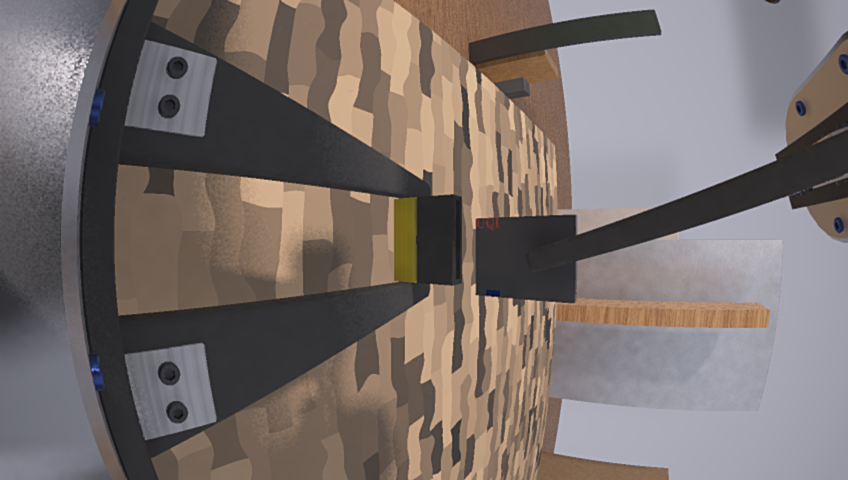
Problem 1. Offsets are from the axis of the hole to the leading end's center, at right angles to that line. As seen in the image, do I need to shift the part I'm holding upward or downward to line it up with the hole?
upward
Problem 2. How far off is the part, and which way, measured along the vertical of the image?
5.2 mm toward the bottom
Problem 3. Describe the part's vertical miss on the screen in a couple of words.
Too far down
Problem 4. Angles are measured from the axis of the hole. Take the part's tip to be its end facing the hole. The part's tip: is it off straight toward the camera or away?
Away, by 5°.
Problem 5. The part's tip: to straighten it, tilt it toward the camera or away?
Toward, by 5°.
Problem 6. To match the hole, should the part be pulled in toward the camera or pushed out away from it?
Pulled in
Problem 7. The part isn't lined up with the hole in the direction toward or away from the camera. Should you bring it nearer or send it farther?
Nearer
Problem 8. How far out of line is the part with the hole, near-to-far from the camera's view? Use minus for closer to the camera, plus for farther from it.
+4.2 mm
